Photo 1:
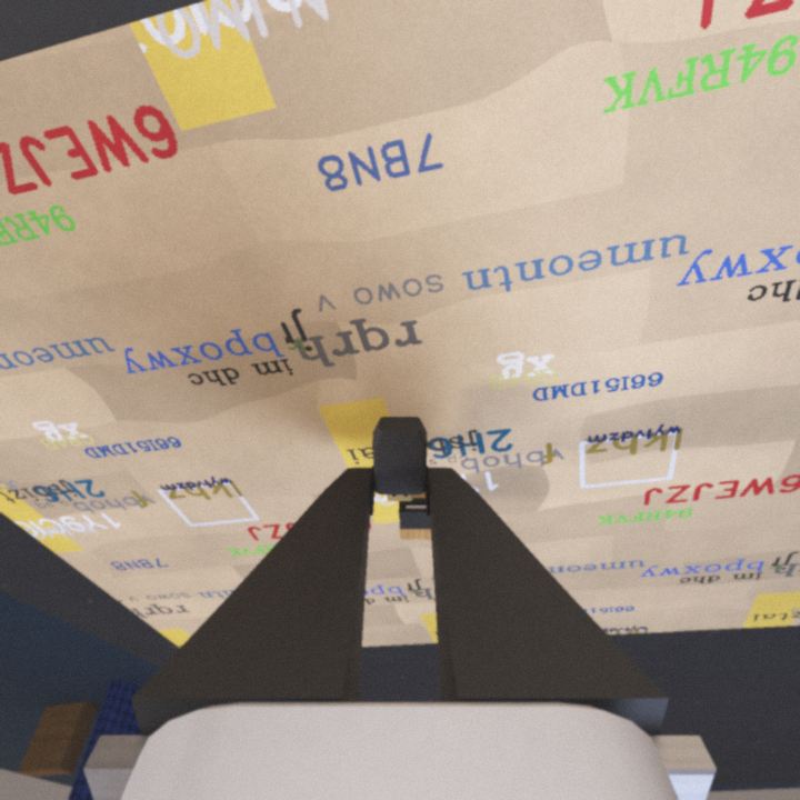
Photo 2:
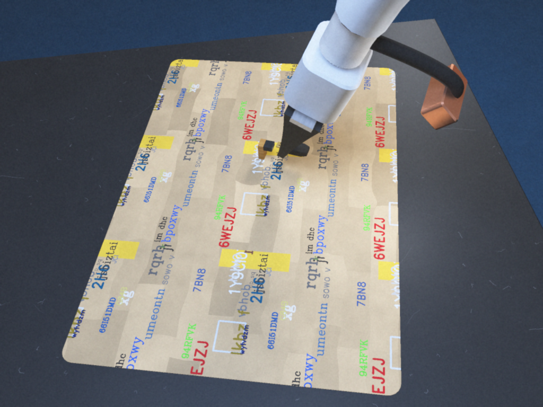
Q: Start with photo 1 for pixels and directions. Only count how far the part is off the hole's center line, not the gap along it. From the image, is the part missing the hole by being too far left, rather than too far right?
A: Yes
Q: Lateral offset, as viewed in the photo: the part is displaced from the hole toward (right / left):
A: Left
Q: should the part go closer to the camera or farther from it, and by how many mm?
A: closer to the camera, 1.1 mm
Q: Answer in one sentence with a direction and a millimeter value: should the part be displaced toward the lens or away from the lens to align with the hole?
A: It should be displaced 1.1 mm toward the lens.
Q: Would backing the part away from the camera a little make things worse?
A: Yes
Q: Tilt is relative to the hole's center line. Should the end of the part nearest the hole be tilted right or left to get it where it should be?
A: right
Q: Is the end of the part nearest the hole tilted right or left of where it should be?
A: left
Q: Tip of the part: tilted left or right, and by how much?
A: Left by 4°
